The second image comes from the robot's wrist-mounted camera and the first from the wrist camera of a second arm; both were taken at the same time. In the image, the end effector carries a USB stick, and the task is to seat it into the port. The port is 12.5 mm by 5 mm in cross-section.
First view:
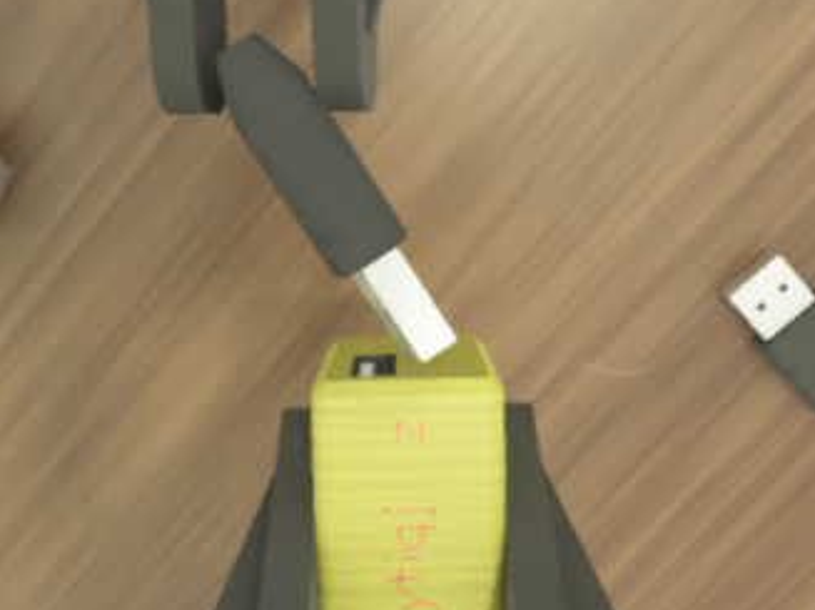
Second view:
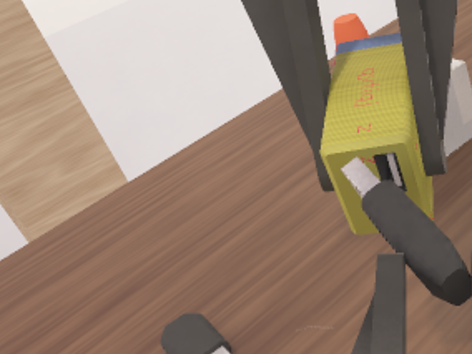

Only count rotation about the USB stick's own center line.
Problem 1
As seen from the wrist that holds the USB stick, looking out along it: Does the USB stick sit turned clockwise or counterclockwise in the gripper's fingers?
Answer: Counterclockwise
